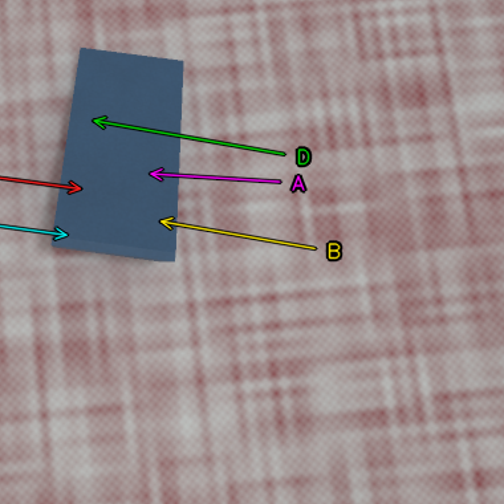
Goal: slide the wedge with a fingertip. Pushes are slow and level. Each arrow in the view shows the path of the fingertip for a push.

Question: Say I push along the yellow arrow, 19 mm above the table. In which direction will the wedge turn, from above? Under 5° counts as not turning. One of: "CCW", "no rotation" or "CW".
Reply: CW
